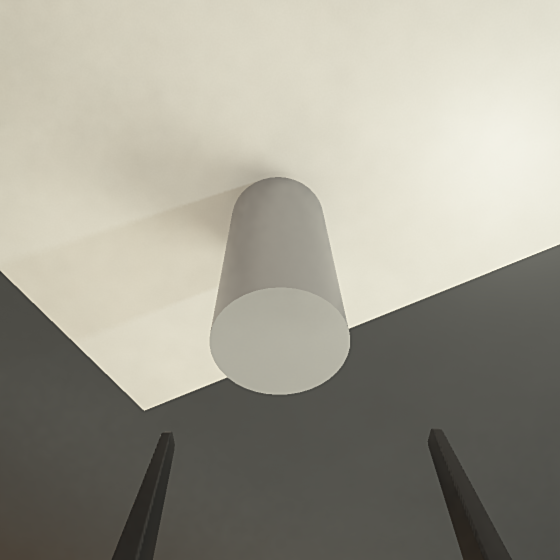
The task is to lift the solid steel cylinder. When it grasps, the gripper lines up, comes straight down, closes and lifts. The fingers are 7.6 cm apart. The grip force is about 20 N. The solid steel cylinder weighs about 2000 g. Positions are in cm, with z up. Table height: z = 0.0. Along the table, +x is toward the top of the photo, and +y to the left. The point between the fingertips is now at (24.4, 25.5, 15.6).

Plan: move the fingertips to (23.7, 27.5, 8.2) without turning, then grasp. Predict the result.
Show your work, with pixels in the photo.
Open fingertips: (161, 308) and (333, 306)
Their height above the table: 8.2 cm
Way in: a finger hits the solid steel cylinder at (347, 343).
Answer: A finger hits the solid steel cylinder on the way in.

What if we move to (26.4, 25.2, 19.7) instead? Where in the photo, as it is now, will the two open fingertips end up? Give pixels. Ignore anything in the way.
(135, 547) and (521, 542)

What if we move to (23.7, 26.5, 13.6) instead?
(157, 402) and (380, 400)

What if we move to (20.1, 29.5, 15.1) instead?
(79, 505) and (292, 503)
